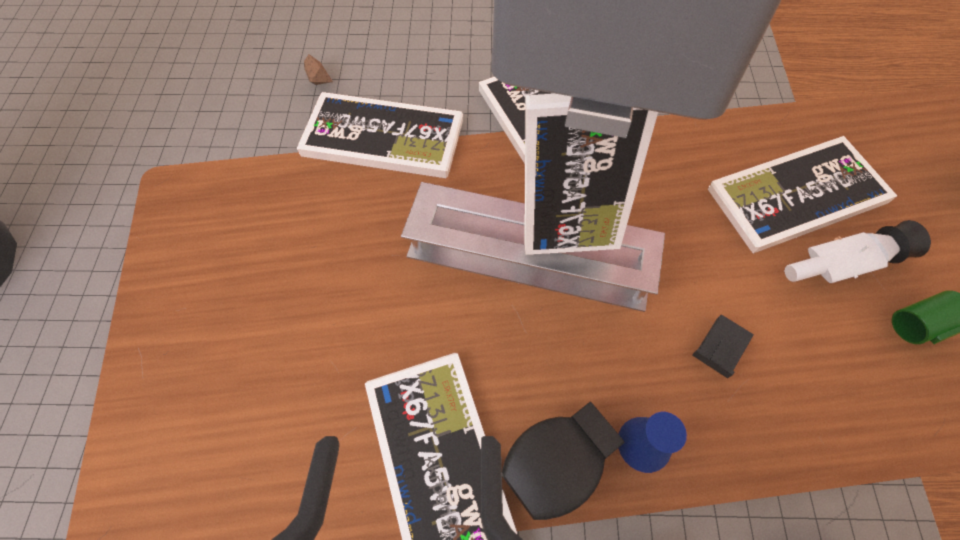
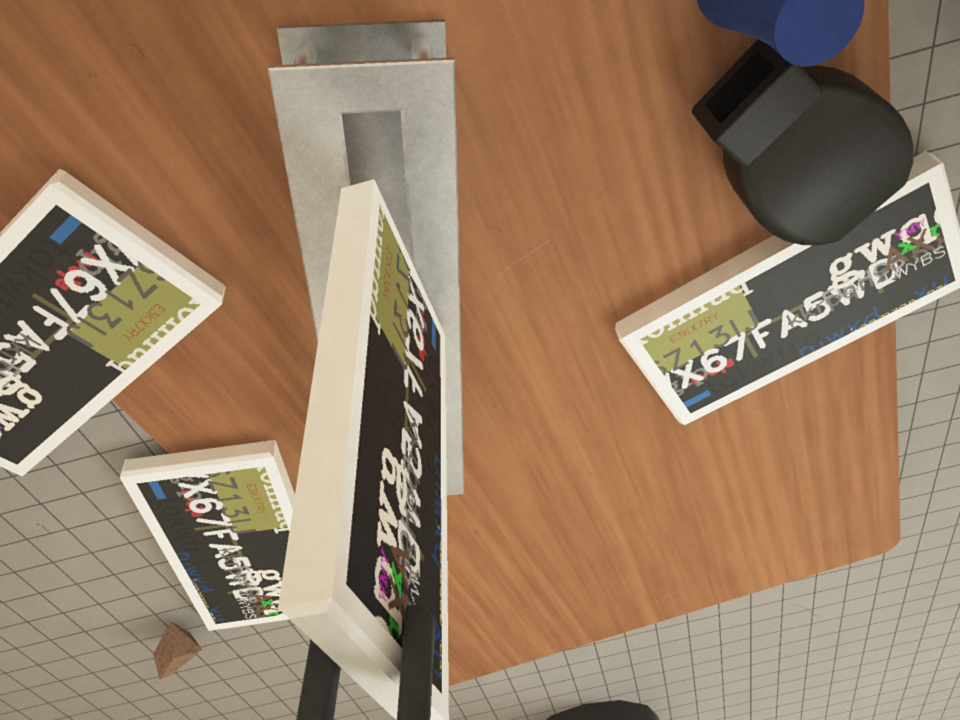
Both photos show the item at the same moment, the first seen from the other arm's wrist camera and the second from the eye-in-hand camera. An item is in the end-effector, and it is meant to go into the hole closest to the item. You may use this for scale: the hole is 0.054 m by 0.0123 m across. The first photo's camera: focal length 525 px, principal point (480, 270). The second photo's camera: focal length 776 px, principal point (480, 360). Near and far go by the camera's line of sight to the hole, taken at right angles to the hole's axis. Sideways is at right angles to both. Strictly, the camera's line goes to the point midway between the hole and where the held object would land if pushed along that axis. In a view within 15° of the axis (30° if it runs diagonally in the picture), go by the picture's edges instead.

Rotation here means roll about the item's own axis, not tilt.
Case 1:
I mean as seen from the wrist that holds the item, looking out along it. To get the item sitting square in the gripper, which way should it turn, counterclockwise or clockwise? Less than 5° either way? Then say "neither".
clockwise

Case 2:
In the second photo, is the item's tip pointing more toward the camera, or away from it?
away

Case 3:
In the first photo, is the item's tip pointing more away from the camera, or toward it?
away
